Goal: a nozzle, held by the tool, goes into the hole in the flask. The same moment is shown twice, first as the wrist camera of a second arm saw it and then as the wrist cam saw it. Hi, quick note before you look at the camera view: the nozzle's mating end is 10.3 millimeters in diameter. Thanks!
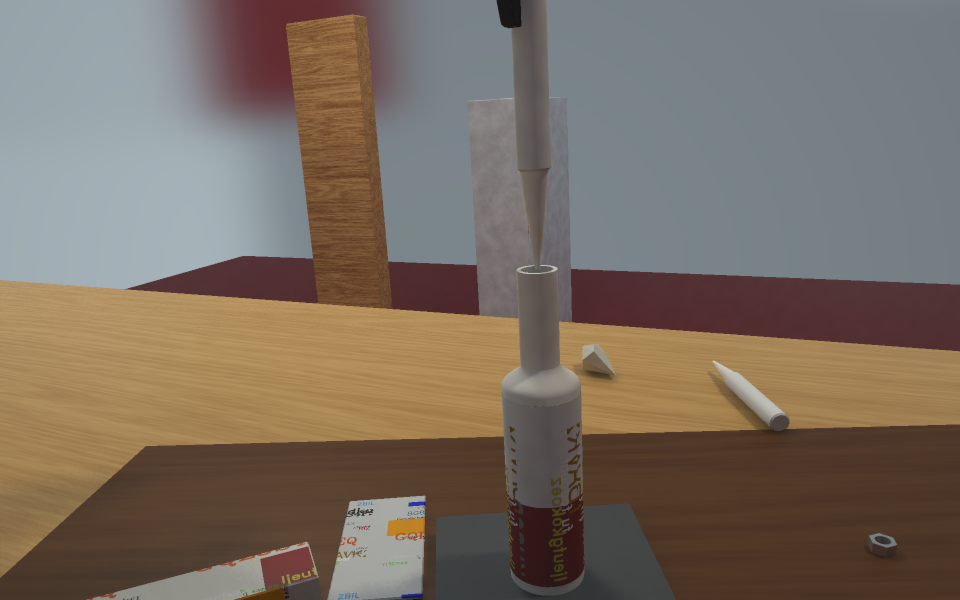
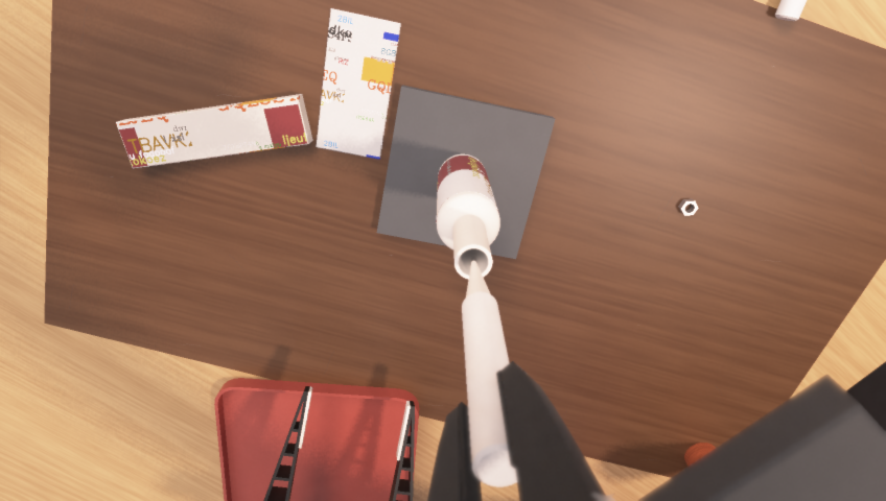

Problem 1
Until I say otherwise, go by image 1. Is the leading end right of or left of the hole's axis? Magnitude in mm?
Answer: 0 mm
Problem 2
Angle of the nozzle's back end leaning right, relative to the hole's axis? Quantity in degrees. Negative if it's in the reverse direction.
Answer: 0.0
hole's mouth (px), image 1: (536, 269)
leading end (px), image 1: (537, 269)
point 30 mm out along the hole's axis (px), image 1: (534, 189)
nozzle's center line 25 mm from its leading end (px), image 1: (535, 202)
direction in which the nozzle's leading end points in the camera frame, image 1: [0.06, 0.97, 0.25]
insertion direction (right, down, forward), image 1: [0.06, 0.97, 0.25]
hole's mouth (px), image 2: (473, 262)
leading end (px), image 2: (473, 262)
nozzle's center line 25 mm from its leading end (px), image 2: (477, 291)
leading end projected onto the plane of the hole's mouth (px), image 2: (473, 262)
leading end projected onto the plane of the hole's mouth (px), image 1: (537, 269)
